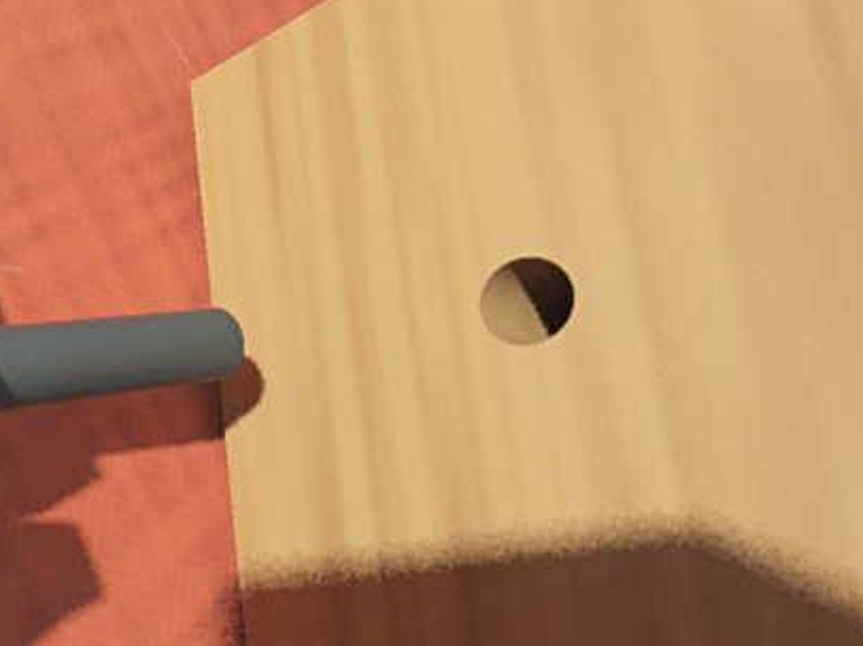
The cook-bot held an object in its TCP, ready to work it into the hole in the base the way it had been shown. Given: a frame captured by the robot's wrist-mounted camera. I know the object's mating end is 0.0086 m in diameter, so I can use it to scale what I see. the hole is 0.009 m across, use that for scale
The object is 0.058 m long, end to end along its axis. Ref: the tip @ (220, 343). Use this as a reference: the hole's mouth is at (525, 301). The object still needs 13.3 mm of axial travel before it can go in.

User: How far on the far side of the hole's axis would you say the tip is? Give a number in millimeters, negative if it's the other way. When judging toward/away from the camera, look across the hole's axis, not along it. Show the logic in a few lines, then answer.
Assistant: Tip at (220, 343), hole at (525, 301)
Gap along the axis ≈ 13.3 mm
Pushed straight in, it lands at (293, 352)
Its miss has a component of 213.6 px further from the camera
Scale that way ≈ 8.21 px/mm
Offset = 213.6 / 8.21 = 26.0 mm
Answer: 26.0
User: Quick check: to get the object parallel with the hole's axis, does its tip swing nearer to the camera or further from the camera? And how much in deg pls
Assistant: further, 1 deg
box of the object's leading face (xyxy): [198, 312, 244, 374]
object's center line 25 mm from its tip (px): (45, 363)
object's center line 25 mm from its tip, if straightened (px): (52, 321)
